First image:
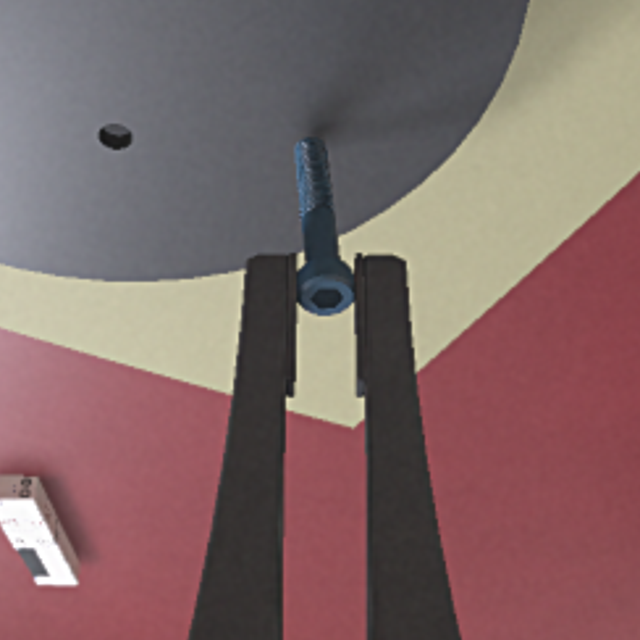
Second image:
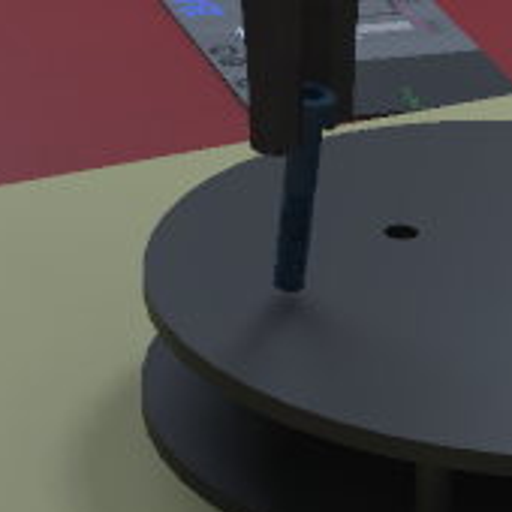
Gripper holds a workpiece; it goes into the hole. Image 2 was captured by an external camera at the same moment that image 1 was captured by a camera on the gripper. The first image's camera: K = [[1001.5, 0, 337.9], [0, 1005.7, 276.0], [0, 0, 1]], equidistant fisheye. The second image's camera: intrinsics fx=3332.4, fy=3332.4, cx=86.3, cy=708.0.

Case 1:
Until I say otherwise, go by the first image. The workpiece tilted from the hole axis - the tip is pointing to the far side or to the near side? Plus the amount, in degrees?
far side, 6°
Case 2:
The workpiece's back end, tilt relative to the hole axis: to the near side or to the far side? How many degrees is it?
near side, 6°
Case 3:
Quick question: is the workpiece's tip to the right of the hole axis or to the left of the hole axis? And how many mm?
right, 30 mm
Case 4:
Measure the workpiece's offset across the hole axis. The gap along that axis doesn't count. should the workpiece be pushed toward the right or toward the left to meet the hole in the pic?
toward the left
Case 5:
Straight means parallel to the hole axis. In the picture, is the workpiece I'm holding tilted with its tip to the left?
Yes
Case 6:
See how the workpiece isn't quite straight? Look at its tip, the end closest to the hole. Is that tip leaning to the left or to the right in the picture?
Left
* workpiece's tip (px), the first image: [310, 148]
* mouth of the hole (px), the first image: [115, 136]
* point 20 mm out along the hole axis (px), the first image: [100, 235]
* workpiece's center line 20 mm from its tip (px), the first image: [320, 239]
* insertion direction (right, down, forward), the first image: [-0.04, -0.78, 0.63]
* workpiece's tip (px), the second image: [288, 284]
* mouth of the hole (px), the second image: [400, 232]
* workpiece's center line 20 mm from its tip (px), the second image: [302, 163]
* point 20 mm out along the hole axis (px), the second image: [408, 110]
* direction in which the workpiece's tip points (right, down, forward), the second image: [-0.06, 0.79, 0.60]
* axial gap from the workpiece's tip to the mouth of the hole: 2 mm
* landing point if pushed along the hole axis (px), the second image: [288, 296]
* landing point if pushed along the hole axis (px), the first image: [310, 140]
